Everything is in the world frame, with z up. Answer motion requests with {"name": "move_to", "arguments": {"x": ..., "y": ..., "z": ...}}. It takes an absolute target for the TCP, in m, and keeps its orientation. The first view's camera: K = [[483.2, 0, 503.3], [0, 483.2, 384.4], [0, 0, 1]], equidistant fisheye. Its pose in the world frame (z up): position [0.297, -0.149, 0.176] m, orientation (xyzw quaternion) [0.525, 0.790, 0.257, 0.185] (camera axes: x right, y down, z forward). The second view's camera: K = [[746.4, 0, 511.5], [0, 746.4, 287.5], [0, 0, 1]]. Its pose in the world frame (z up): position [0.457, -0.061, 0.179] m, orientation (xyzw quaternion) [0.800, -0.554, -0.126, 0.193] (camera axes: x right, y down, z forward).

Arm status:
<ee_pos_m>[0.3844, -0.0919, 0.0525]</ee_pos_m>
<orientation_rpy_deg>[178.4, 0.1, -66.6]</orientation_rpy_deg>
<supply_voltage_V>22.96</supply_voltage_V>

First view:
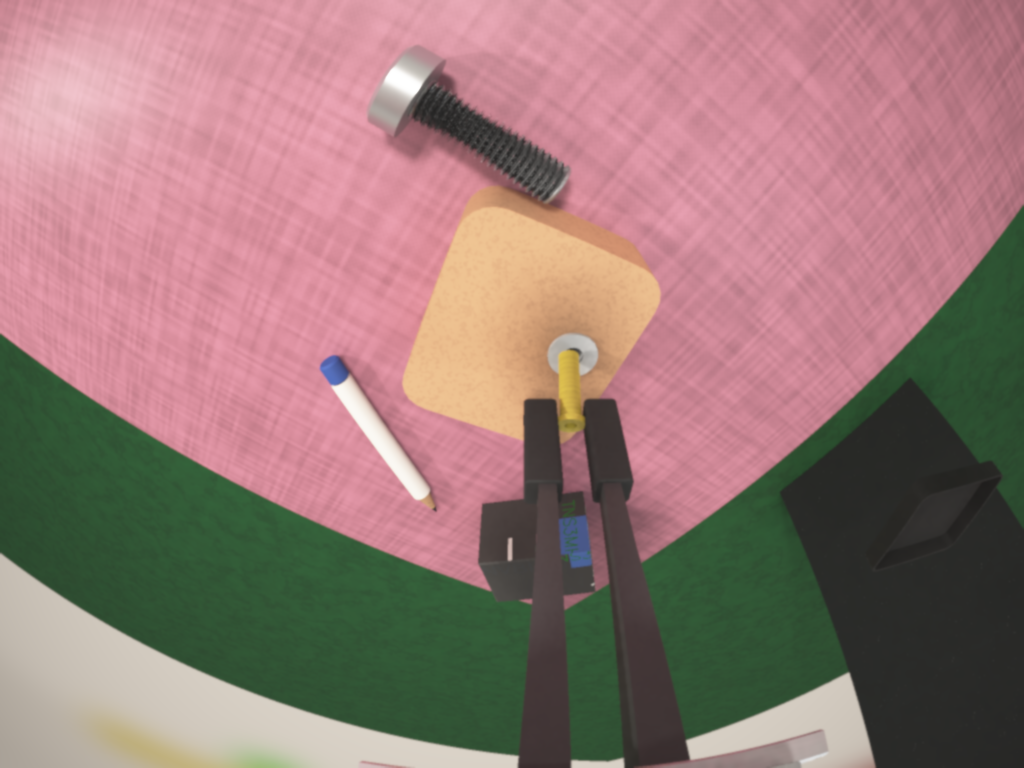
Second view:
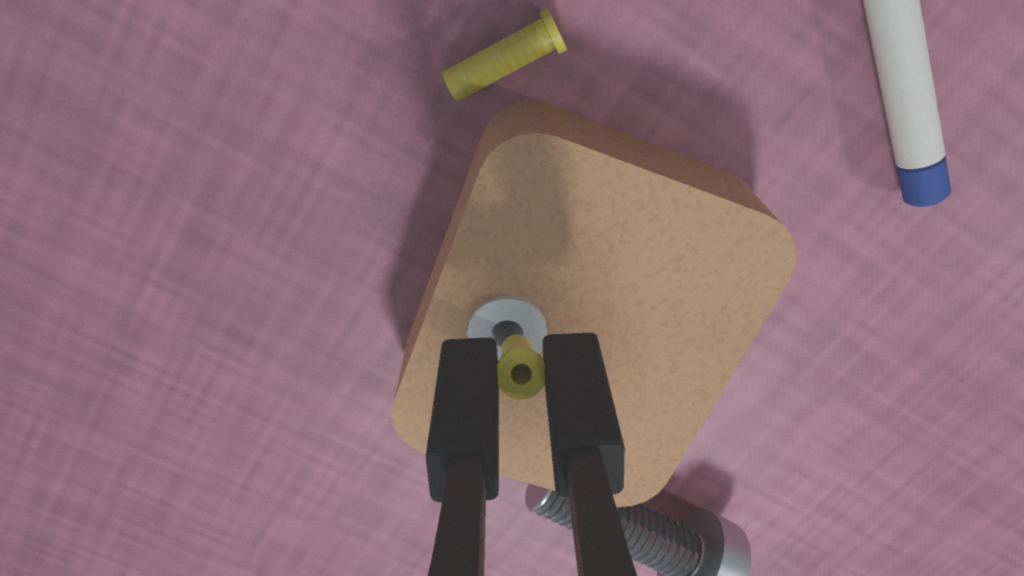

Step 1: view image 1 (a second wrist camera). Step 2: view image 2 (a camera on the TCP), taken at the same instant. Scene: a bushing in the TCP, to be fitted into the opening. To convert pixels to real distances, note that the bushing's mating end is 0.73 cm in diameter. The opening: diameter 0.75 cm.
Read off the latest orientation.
[178.4, 0.1, -66.6]
